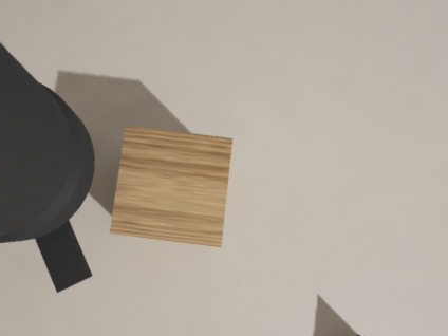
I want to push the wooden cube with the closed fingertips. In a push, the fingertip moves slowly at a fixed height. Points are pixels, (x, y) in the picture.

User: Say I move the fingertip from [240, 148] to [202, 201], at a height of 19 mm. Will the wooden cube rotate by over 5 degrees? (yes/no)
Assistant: yes
